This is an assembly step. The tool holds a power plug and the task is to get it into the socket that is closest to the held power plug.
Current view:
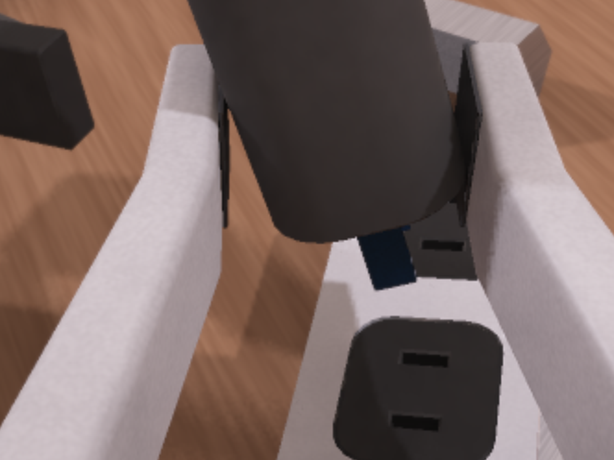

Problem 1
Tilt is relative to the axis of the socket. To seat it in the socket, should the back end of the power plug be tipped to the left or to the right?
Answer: right
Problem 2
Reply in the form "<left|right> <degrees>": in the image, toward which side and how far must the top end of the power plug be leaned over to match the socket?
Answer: right 10.6
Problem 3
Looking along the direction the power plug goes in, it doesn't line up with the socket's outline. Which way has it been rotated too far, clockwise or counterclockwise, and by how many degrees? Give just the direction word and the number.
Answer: counterclockwise 12.2
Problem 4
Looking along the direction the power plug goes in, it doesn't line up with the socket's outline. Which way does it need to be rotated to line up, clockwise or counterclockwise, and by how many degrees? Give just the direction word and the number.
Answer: clockwise 12.2
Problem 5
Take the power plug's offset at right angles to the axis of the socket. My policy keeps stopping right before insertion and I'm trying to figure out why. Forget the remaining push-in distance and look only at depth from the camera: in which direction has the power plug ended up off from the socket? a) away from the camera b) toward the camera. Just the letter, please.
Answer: a
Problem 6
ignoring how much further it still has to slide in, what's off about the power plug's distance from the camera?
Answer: it's too far
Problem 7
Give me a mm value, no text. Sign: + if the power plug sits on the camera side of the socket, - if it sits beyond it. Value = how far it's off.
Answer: -8.7
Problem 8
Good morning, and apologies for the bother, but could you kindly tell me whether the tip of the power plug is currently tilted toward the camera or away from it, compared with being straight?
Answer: Toward
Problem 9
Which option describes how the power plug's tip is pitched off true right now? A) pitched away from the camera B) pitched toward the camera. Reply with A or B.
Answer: B
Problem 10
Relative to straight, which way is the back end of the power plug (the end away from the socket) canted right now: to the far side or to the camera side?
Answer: Far side
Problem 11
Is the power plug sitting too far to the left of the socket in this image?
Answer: Yes
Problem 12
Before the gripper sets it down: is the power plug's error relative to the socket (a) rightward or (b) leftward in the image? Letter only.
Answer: b
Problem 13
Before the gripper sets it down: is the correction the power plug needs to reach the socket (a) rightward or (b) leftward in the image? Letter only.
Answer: a
